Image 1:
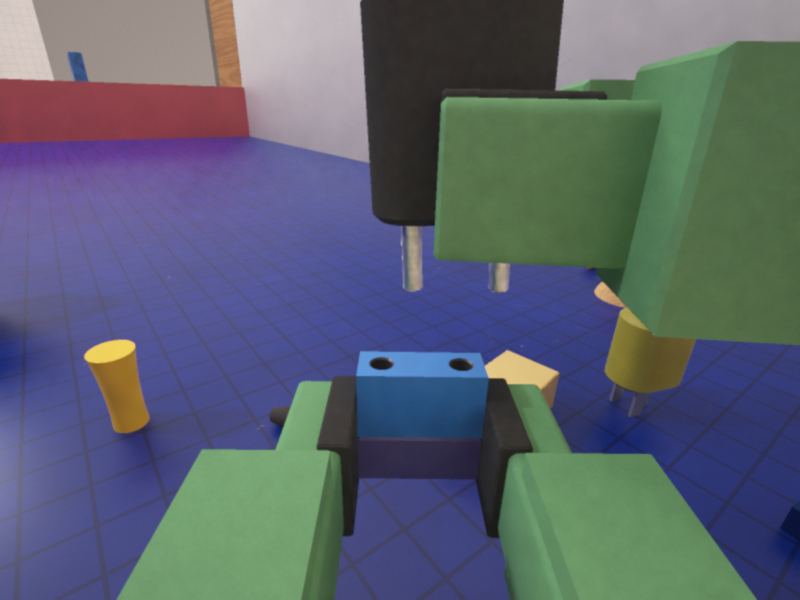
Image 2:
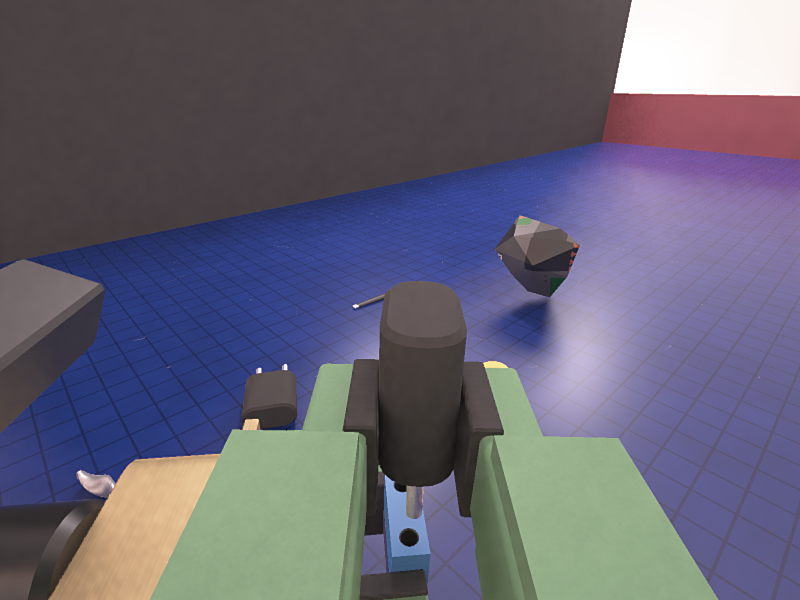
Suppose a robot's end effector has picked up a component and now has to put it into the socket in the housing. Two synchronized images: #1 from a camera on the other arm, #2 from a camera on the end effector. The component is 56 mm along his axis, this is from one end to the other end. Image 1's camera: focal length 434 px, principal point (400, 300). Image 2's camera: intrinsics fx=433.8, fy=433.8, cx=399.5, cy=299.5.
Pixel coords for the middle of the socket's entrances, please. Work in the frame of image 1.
(421, 363)
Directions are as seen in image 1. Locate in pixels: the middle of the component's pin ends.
(454, 289)
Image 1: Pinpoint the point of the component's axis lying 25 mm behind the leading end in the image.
(456, 174)
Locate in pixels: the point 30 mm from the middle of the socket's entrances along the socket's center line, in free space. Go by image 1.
(426, 241)
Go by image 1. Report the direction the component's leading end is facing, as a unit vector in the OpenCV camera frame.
[0.03, 0.92, 0.39]
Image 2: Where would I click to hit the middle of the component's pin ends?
(413, 485)
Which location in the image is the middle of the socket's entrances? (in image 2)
(405, 509)
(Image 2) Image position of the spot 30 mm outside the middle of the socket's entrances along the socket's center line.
(409, 438)
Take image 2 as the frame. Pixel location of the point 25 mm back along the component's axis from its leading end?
(417, 413)
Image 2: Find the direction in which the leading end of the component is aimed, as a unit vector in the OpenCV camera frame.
[-0.02, 0.92, 0.40]
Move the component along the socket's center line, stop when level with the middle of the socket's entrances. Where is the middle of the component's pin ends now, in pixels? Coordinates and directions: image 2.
(410, 529)
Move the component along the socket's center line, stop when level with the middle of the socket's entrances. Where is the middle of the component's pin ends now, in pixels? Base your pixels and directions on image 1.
(449, 362)
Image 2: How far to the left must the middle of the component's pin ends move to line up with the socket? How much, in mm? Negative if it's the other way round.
+2
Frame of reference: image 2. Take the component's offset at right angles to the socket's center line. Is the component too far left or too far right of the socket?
right
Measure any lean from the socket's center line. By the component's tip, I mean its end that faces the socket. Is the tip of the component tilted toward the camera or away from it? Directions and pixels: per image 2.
toward
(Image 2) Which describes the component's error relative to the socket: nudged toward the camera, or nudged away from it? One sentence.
It's nudged toward the camera.
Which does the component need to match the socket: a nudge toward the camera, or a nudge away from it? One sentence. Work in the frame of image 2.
It needs a nudge away from the camera.
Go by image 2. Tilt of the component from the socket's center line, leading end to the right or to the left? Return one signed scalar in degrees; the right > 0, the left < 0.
+1
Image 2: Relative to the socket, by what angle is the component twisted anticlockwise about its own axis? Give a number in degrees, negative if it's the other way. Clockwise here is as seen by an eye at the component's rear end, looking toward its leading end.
-8
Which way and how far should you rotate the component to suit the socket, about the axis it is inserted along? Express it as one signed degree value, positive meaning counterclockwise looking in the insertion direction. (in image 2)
+8°
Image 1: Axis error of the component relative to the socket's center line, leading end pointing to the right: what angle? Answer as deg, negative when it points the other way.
+3
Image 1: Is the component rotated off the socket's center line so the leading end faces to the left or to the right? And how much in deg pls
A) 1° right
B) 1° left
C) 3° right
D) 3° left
C
